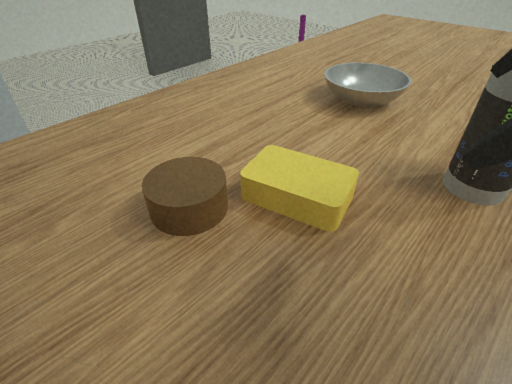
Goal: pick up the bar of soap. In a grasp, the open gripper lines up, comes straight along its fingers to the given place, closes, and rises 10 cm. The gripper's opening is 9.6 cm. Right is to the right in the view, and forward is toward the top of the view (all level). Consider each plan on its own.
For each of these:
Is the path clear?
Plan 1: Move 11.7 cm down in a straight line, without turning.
Yes.
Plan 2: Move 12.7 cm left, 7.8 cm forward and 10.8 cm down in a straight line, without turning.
No.
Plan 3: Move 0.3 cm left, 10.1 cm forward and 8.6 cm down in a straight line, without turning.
No.
